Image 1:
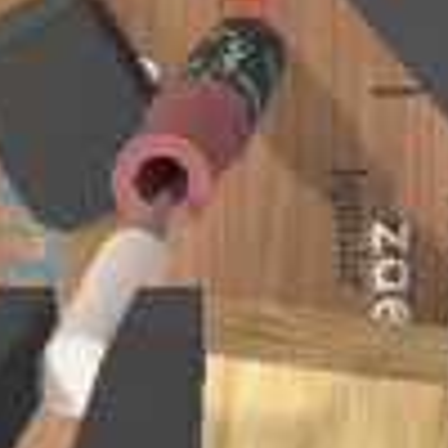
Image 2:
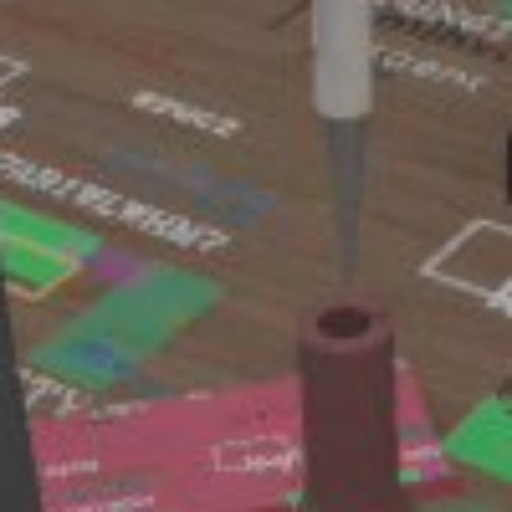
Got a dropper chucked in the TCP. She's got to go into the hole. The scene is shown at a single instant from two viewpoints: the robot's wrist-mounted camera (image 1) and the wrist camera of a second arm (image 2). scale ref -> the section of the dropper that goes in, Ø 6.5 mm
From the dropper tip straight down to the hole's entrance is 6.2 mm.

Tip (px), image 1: [166, 194]
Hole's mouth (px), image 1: [162, 182]
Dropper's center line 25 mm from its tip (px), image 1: [140, 248]
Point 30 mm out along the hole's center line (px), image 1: [121, 244]
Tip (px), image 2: [349, 282]
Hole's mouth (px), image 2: [344, 322]
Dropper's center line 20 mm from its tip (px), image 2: [345, 165]
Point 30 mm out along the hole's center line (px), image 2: [334, 150]
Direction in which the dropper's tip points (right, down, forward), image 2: [0.06, 0.91, 0.41]
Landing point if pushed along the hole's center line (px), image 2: [350, 317]
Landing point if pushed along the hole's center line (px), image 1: [173, 182]
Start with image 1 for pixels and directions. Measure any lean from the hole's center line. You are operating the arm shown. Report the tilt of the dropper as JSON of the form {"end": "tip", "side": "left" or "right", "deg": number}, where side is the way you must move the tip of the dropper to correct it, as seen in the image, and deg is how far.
{"end": "tip", "side": "right", "deg": 2.1}
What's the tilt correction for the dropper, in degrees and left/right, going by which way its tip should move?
2.1° right
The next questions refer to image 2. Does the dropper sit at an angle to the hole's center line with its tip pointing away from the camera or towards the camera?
Towards
